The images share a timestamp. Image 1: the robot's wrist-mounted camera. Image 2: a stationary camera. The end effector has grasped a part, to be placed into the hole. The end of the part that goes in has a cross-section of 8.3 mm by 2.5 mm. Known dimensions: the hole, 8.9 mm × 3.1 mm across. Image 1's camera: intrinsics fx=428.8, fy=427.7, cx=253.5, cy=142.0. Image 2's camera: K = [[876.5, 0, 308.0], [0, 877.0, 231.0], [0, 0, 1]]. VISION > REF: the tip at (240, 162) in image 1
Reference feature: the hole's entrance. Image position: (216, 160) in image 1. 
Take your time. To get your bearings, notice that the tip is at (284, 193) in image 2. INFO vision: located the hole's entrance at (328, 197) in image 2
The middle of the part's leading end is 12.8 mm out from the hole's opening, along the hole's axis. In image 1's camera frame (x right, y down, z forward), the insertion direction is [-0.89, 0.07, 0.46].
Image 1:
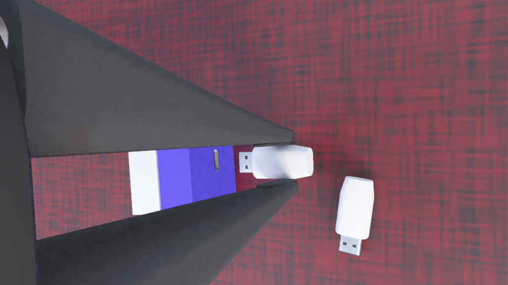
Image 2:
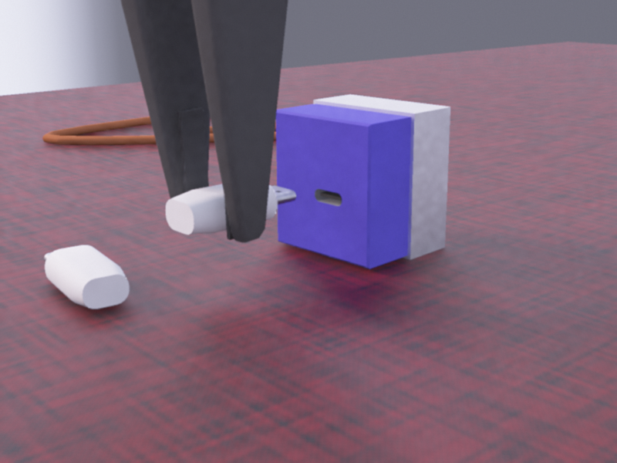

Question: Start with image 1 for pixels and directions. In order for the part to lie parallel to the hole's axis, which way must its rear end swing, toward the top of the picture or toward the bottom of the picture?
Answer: up

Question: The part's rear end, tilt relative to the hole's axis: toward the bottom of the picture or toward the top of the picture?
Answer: down

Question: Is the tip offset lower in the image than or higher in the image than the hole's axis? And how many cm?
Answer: lower, 0.13 cm

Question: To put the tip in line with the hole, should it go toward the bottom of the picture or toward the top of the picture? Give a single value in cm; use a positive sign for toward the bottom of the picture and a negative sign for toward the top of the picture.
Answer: -0.13

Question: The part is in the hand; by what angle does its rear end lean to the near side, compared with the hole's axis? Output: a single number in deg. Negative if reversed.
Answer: 0

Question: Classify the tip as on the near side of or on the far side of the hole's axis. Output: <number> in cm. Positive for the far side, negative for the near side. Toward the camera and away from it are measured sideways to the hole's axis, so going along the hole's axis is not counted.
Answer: -0.30

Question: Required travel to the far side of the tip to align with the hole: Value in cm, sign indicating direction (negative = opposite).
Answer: 0.30
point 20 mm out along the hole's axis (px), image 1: (260, 157)
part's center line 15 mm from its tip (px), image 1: (276, 162)
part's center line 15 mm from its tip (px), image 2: (231, 205)
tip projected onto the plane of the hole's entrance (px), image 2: (324, 183)
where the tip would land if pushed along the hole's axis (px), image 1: (212, 163)
